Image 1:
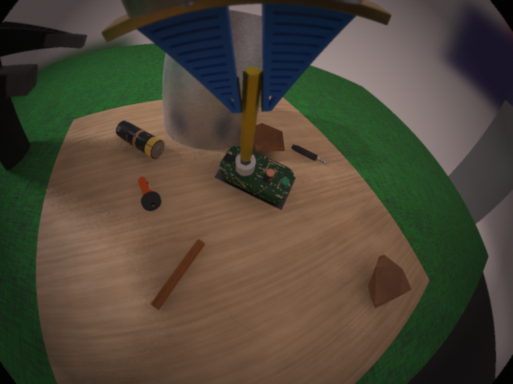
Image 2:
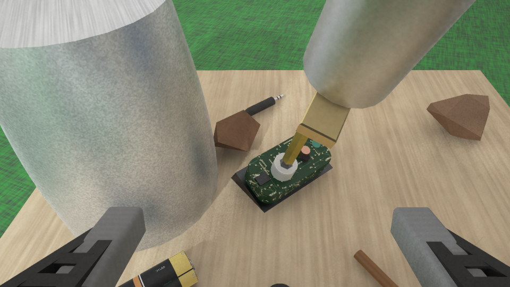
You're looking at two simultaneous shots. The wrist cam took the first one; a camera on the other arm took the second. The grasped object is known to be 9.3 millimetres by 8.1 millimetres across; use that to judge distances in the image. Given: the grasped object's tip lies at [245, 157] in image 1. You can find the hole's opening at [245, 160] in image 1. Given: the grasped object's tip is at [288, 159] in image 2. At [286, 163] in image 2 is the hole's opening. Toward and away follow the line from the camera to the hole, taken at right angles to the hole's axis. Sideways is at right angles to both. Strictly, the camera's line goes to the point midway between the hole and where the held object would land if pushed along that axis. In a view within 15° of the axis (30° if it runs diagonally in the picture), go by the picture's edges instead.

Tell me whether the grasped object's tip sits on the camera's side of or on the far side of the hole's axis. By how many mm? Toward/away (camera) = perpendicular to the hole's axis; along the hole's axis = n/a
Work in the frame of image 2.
0.0 mm
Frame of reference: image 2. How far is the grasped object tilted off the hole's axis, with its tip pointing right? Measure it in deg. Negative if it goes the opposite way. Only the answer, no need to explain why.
0.0
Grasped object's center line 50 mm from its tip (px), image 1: [249, 115]
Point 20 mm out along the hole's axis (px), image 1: [246, 147]
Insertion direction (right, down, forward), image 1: [-0.08, 0.33, 0.94]
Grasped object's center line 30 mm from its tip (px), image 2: [300, 137]
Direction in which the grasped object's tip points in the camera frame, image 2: [-0.17, 0.50, 0.85]
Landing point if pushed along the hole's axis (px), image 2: [286, 163]
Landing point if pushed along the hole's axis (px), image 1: [245, 160]
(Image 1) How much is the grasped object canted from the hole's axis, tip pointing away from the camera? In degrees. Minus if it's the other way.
0.0
